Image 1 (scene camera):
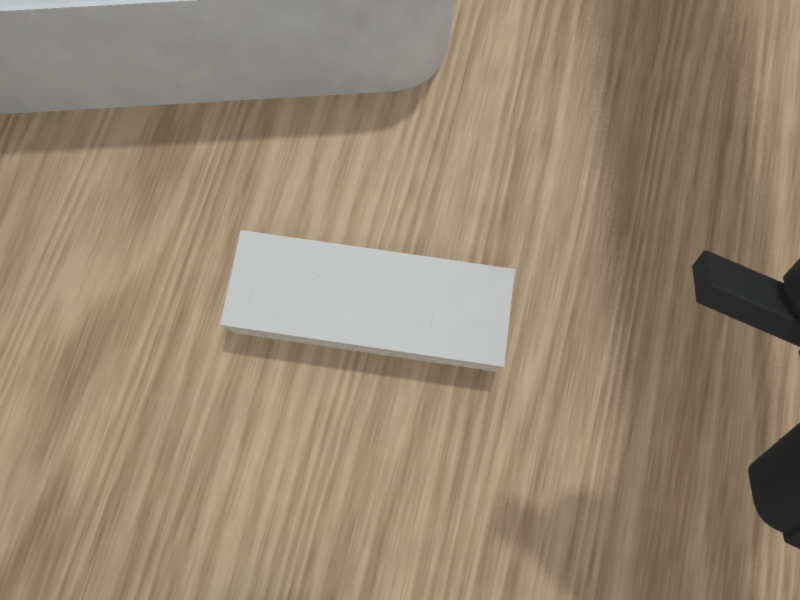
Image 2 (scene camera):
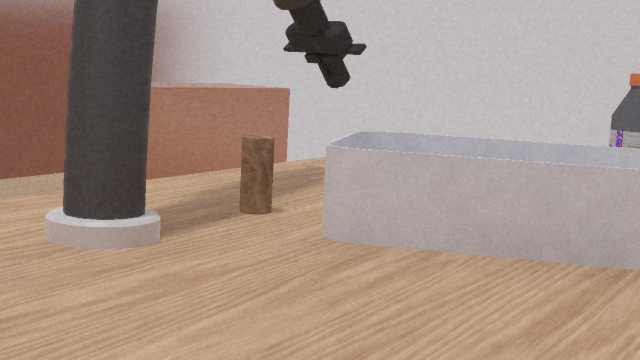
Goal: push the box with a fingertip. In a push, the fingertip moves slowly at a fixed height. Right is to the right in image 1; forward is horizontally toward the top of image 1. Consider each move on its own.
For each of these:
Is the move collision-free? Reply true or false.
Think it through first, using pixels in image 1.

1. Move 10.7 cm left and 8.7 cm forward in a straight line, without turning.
Path of the gripper's tip: (796, 512) to (421, 225)
Height above the table: 12.4 cm to 12.4 cm
Nothing is in the way.
Answer: true

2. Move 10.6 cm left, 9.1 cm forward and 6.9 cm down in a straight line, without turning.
Path of the gripper's tip: (796, 512) to (417, 269)
Height above the table: 12.4 cm to 5.5 cm
Nothing is in the way.
Answer: true

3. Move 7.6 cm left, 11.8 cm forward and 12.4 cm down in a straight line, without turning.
Path of the gripper's tip: (796, 512) to (471, 248)
Height above the table: 12.4 cm to 0.1 cm
After 13.9 cm, a finger hits the box at (514, 270).
Answer: false

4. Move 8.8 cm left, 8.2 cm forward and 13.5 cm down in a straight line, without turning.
Path of the gripper's tip: (796, 512) to (448, 317)
Height above the table: 12.4 cm to -1.0 cm
After 12.4 cm, a finger hits the box at (507, 334).
Answer: false

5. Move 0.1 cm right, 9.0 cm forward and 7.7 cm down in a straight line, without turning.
Path of the gripper's tip: (796, 512) to (656, 277)
Height above the table: 12.4 cm to 4.7 cm
Nothing is in the way.
Answer: true
